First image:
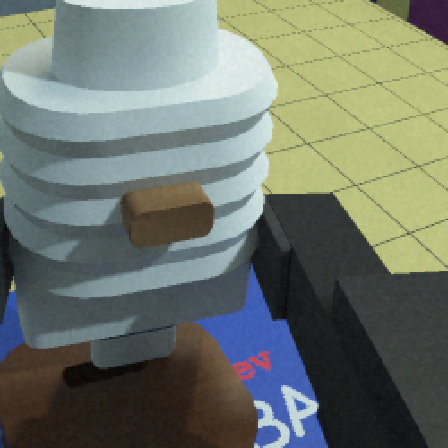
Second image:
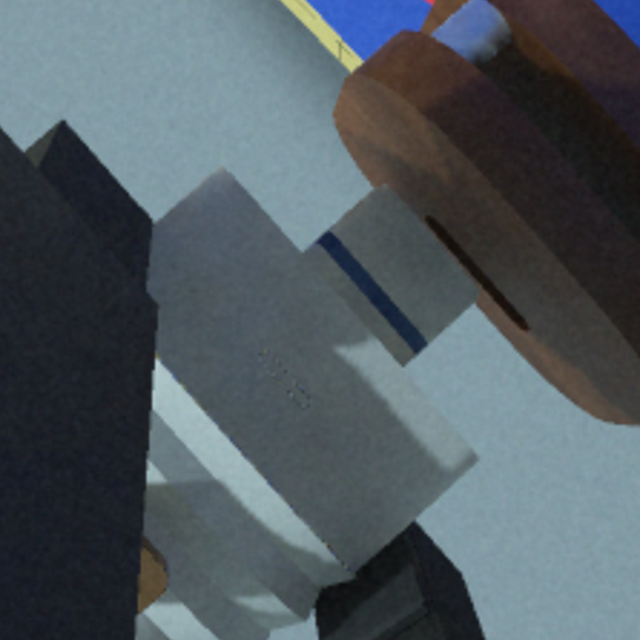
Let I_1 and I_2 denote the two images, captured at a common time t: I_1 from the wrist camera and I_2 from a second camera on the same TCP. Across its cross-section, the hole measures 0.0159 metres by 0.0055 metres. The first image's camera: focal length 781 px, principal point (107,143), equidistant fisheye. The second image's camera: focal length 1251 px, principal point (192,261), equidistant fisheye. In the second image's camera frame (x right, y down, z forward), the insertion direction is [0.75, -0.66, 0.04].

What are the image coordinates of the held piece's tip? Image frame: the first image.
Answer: (132,352)
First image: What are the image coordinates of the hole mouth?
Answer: (104,368)
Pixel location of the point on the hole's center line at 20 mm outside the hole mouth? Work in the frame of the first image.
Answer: (103,288)
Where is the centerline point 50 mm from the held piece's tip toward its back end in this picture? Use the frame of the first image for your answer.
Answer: (135,116)
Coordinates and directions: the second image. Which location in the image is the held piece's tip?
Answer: (430,239)
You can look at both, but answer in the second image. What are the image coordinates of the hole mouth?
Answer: (477,273)
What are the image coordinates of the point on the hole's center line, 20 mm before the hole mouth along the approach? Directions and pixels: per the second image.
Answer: (333,404)
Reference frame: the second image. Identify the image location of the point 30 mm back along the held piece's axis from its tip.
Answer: (213,434)
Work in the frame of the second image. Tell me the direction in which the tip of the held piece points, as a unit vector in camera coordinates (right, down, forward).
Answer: [0.75, -0.66, 0.04]
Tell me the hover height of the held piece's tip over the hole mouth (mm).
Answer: 1.1 mm
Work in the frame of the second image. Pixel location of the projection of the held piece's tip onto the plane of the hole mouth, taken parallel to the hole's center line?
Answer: (437,232)
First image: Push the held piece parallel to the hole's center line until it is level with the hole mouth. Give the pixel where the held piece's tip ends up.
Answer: (132,356)
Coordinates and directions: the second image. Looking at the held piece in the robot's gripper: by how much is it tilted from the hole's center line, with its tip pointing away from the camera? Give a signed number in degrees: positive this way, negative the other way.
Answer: 0
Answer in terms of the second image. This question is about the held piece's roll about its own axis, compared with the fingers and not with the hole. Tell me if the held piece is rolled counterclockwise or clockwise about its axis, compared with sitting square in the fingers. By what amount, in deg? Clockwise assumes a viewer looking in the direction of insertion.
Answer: counterclockwise, 14°
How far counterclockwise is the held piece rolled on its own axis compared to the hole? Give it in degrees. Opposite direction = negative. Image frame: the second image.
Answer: -5
